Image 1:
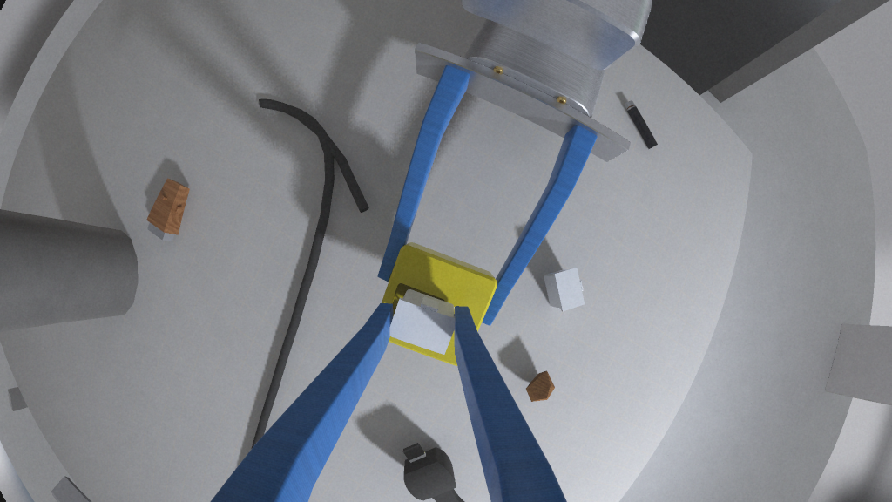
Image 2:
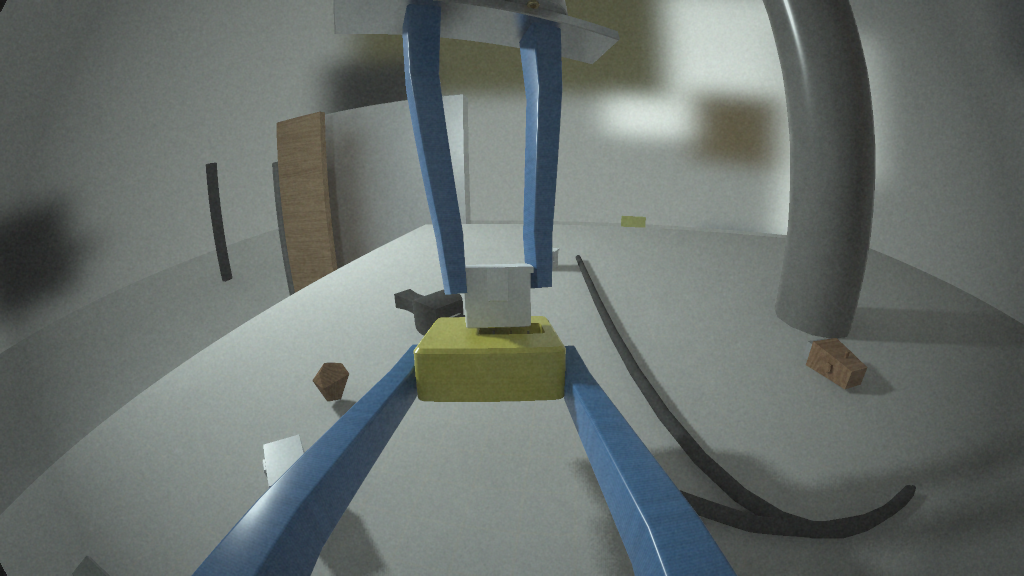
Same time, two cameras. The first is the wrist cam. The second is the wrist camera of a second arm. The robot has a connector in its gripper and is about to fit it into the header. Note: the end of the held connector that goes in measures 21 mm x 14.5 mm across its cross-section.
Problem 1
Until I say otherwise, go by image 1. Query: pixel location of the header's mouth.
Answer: (416, 307)

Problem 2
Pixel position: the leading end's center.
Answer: (425, 312)

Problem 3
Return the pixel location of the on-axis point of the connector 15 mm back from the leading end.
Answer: (423, 323)

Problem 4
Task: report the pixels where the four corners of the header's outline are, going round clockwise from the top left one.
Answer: (398, 282), (446, 300), (433, 331), (387, 313)

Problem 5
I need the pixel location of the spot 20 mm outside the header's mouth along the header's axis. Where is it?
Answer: (410, 322)

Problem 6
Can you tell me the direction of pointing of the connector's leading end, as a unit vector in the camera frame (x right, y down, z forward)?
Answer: [-0.01, -0.12, 0.99]

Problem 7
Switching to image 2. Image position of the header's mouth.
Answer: (511, 328)

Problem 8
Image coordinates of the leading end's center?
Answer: (498, 322)

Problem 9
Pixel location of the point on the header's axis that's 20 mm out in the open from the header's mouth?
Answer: (510, 269)

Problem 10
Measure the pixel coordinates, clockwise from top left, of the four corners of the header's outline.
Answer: (480, 323), (540, 322), (545, 333), (478, 334)

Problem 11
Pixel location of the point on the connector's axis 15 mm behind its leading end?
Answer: (496, 278)

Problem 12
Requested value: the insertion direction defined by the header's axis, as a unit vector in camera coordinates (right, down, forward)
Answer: [0.01, 0.99, 0.13]

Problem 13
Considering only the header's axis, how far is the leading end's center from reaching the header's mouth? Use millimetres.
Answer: 2 mm

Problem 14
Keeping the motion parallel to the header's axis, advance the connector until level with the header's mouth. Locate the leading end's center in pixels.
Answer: (498, 328)

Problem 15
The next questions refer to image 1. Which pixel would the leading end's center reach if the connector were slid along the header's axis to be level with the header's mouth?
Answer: (426, 310)

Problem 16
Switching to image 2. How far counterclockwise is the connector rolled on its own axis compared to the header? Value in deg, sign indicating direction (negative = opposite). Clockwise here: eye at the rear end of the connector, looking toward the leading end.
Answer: 1

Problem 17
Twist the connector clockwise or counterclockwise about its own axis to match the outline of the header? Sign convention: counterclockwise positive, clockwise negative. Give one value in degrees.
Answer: -1

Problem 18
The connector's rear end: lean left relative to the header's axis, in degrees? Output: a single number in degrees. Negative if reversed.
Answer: 1

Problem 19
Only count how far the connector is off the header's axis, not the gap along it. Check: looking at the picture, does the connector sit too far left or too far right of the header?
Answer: Too far left

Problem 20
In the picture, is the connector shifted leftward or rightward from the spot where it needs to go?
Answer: It's shifted leftward.

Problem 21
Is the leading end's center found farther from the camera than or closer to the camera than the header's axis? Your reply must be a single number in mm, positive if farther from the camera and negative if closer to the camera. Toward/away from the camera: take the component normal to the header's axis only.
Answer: 0

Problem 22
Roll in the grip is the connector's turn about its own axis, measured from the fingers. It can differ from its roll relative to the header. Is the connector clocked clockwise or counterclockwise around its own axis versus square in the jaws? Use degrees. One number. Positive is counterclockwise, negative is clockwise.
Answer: -18
